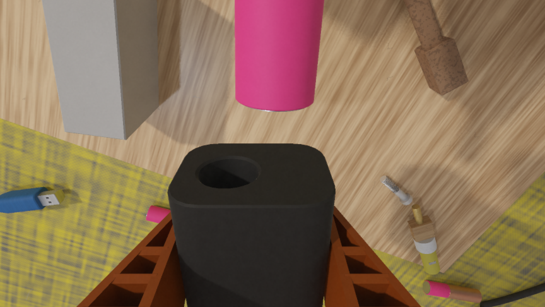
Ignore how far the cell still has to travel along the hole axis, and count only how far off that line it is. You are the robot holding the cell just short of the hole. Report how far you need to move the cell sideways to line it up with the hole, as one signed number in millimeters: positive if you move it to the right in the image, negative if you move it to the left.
-8 mm

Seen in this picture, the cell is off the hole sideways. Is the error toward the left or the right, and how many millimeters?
Toward the right, 8 mm

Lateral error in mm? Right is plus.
8 mm

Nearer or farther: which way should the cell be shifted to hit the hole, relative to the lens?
Farther

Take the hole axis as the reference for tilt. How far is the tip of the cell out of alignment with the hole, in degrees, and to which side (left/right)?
2 degrees, left

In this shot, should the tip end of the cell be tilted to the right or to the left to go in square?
It should be tilted to the right.
